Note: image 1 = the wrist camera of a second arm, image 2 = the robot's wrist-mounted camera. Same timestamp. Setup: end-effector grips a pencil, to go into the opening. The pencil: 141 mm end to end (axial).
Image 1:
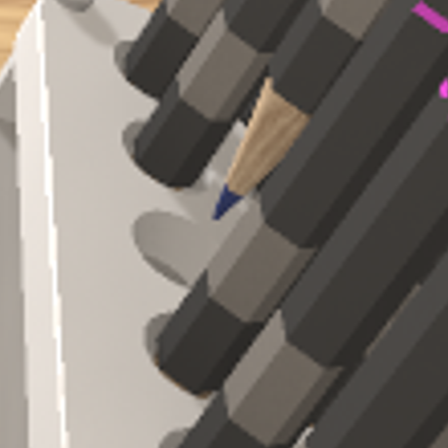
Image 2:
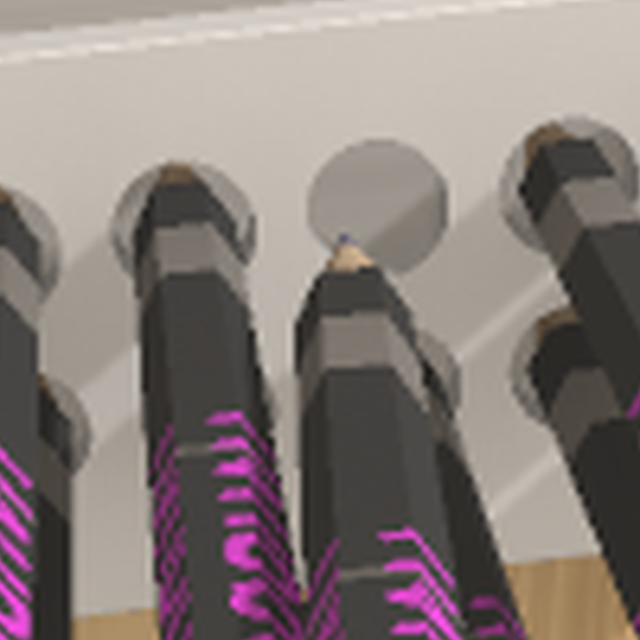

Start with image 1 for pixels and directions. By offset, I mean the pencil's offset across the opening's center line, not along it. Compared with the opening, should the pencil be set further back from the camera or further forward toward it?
Further back

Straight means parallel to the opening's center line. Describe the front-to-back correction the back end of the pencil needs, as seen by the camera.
Leaning away from the camera
